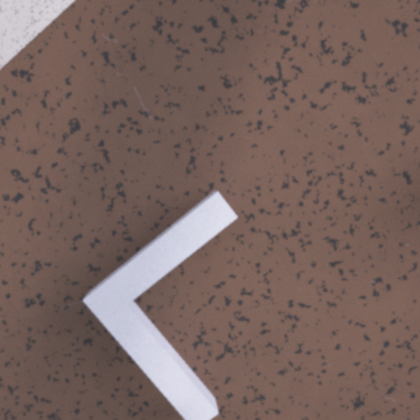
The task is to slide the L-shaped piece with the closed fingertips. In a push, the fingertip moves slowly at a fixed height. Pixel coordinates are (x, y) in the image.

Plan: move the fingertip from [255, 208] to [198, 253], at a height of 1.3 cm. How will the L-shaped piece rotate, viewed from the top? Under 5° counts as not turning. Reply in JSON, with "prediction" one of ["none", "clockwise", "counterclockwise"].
{"prediction": "none"}
